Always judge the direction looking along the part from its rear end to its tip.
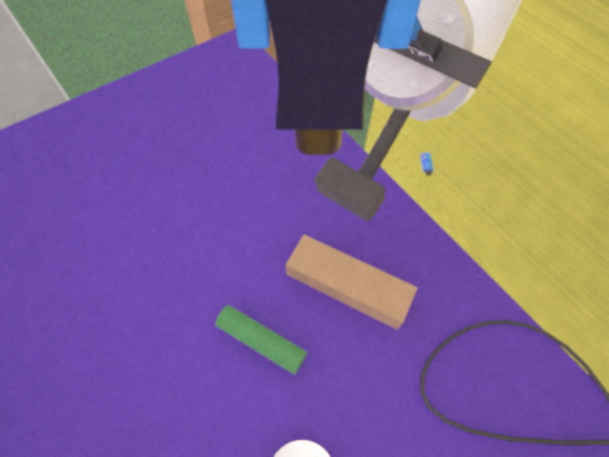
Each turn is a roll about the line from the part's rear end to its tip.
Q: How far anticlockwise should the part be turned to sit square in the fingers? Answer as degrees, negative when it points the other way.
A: 0
